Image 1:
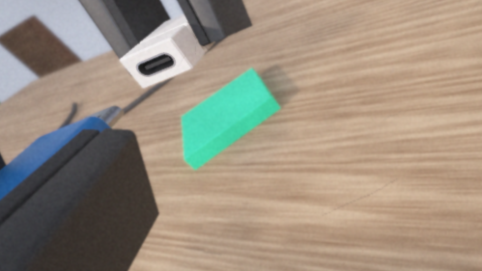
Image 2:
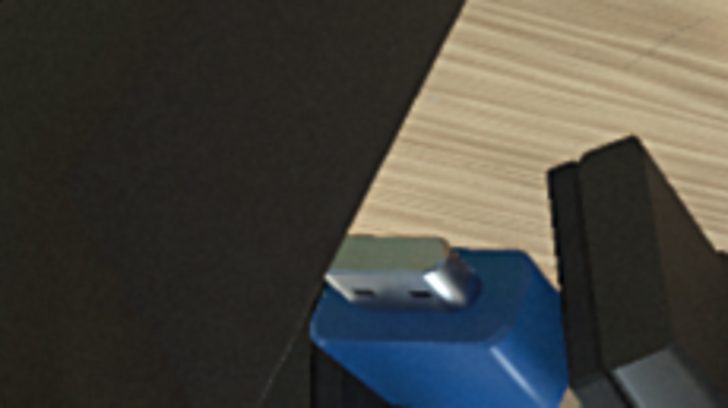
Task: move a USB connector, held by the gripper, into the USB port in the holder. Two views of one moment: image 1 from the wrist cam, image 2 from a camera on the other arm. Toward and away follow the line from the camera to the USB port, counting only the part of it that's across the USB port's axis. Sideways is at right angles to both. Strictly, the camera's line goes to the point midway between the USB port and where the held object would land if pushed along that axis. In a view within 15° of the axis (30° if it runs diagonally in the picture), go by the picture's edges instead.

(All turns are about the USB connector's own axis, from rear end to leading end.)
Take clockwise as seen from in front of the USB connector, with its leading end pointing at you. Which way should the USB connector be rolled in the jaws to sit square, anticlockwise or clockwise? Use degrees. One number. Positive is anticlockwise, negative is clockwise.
25

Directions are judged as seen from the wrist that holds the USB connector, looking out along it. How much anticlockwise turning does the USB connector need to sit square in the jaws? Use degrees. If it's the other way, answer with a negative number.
-25

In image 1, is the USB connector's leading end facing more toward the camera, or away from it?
Away
